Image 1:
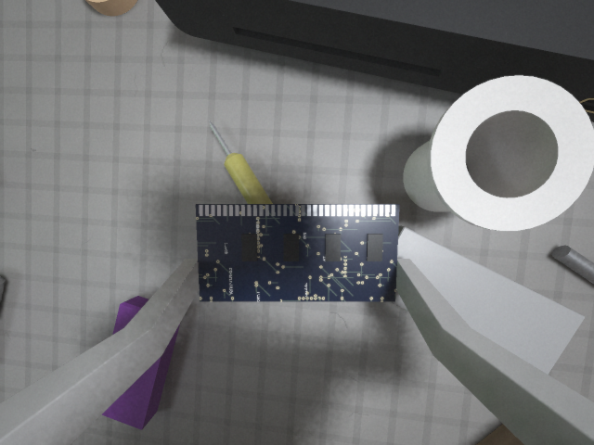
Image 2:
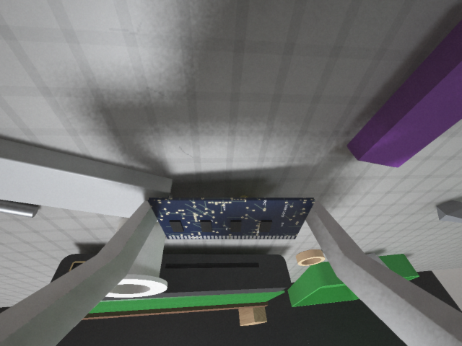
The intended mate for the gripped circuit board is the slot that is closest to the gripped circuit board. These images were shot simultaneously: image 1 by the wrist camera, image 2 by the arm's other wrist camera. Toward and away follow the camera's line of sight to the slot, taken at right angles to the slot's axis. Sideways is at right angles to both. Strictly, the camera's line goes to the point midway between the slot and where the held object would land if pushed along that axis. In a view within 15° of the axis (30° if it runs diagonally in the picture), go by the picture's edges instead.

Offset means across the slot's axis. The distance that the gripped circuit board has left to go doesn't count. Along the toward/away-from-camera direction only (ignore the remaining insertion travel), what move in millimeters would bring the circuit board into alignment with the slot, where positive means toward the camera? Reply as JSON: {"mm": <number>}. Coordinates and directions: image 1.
{"mm": -2.0}
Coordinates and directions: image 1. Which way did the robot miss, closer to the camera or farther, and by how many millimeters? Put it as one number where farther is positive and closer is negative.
-2.0 mm
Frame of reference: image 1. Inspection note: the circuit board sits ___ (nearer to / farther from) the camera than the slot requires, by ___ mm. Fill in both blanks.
Nearer to, 2.0 mm
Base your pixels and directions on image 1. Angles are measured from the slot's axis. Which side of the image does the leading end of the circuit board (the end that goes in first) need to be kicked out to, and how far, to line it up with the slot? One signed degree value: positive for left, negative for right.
-15°
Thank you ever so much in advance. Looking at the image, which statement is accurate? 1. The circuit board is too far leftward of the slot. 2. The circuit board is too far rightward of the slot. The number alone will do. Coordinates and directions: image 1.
2
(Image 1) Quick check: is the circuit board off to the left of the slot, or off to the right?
It's off to the right.
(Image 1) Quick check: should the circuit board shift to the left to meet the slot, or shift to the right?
It should shift to the left.
